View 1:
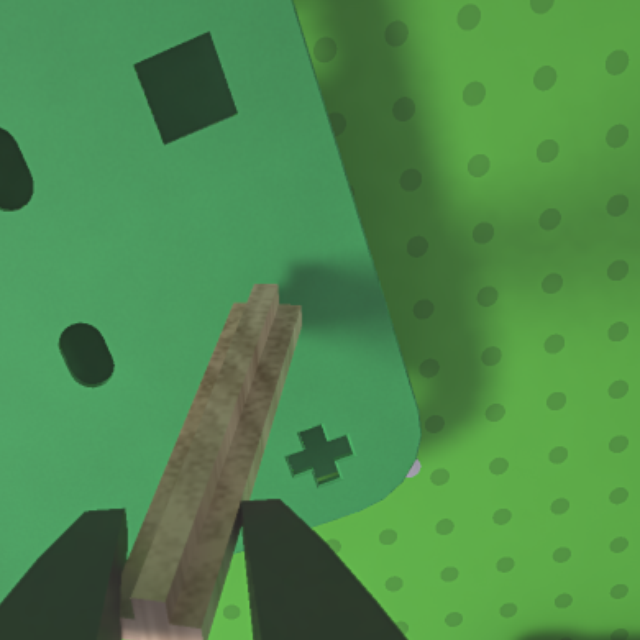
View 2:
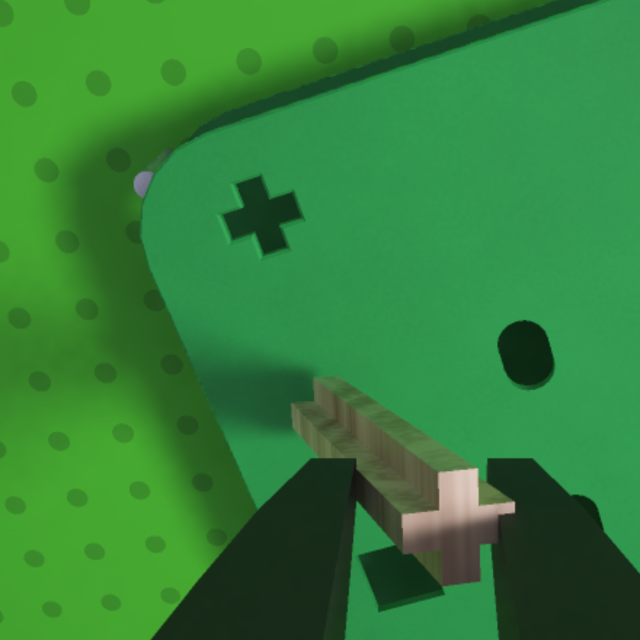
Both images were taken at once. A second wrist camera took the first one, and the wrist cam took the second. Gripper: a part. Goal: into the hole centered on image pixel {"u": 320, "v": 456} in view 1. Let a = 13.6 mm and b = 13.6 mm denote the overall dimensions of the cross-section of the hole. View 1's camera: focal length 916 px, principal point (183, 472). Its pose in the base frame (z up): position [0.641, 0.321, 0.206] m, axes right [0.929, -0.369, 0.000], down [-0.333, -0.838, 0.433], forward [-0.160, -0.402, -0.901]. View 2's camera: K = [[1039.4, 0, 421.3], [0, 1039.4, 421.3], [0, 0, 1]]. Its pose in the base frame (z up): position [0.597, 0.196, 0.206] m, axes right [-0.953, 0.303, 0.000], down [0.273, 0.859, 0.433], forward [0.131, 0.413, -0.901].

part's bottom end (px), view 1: (267, 314)
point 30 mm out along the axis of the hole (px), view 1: (341, 522)
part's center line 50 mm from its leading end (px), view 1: (207, 482)
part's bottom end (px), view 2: (327, 412)
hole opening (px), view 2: (260, 217)
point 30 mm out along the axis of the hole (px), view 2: (233, 268)
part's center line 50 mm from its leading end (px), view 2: (393, 470)
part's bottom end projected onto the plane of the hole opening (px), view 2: (330, 396)
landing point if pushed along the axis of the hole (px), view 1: (264, 304)
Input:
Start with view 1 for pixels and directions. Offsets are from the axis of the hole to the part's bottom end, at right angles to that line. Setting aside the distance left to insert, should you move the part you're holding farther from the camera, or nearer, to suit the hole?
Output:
Farther
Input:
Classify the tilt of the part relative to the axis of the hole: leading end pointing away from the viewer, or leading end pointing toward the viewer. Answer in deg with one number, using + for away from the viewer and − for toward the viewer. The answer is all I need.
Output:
-11
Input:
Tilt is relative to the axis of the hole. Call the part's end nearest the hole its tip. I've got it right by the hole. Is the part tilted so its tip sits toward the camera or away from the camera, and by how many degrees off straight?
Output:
Tip toward the camera, 11°
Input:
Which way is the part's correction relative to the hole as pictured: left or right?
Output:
Right
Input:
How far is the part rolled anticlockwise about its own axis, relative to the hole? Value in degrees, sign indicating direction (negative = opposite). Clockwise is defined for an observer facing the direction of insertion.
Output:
-18
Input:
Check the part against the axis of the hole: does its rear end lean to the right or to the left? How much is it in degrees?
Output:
left, 19 deg
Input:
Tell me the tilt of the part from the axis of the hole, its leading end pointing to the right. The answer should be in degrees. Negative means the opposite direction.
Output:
+19
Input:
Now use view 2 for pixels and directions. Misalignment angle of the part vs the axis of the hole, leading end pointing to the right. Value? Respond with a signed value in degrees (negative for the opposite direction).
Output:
-10
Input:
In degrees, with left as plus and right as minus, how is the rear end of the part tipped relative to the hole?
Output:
-10°
